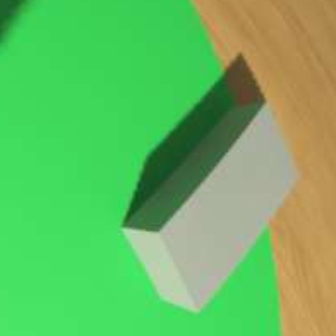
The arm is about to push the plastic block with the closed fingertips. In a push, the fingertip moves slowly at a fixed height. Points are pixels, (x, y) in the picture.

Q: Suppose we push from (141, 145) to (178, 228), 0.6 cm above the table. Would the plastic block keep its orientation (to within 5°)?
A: No.
